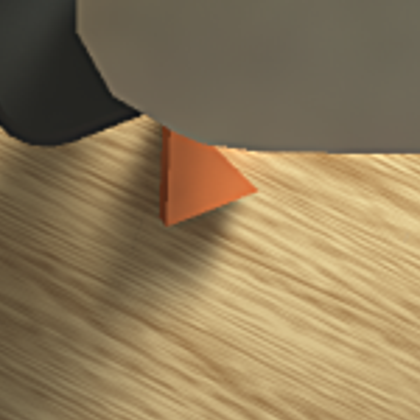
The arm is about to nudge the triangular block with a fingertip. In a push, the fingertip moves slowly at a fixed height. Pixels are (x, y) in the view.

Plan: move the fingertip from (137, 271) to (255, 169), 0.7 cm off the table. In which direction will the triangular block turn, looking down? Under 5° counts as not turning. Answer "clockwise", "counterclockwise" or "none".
counterclockwise
